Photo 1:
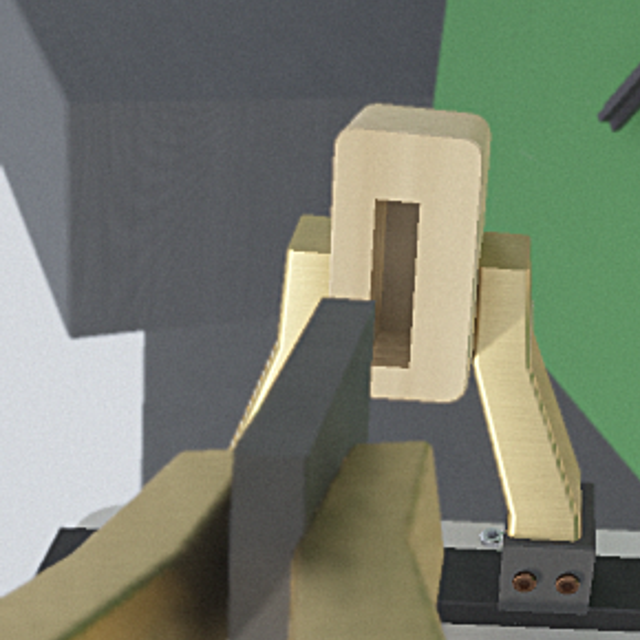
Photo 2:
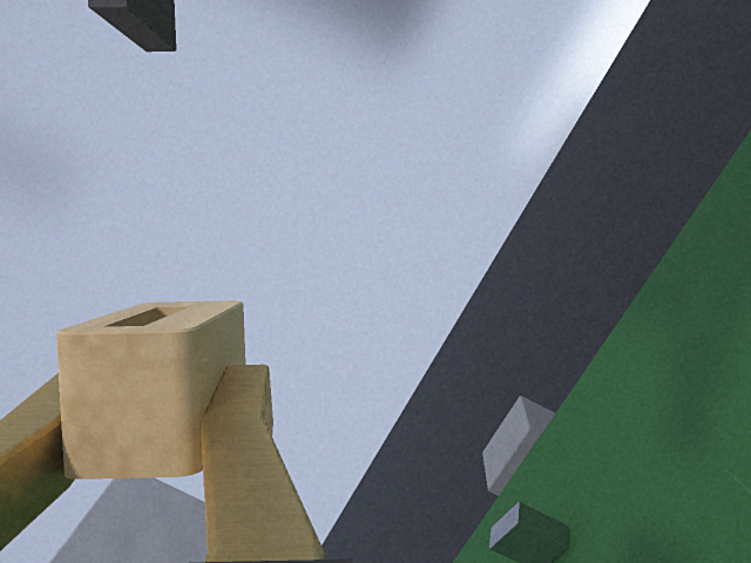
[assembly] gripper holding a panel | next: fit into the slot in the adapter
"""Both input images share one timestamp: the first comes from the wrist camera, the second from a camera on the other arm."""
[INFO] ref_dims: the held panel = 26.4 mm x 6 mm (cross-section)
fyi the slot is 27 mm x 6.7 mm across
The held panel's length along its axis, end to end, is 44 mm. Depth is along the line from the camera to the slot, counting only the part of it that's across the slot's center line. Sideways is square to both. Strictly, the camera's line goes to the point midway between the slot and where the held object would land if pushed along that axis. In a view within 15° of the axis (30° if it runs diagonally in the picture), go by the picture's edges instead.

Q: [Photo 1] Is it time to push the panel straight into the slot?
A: Yes. It's lined up and straight, so slide it straight in.
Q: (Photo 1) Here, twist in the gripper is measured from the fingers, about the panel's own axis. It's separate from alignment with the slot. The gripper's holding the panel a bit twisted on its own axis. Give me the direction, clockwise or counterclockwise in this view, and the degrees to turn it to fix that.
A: Counterclockwise, 9°
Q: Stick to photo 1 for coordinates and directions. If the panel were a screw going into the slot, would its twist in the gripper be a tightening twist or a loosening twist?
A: It would be a tightening twist of 9 degrees.
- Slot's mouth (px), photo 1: (392, 285)
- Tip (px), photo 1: (344, 403)
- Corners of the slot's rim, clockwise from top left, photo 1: (375, 198), (420, 203), (409, 368), (366, 365)
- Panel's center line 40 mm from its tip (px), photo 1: (275, 570)
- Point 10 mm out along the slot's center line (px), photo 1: (384, 304)
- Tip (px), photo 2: (137, 32)
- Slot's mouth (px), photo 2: (151, 315)
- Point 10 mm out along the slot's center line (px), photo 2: (148, 260)
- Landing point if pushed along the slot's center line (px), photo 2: (151, 315)
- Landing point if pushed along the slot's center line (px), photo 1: (392, 285)
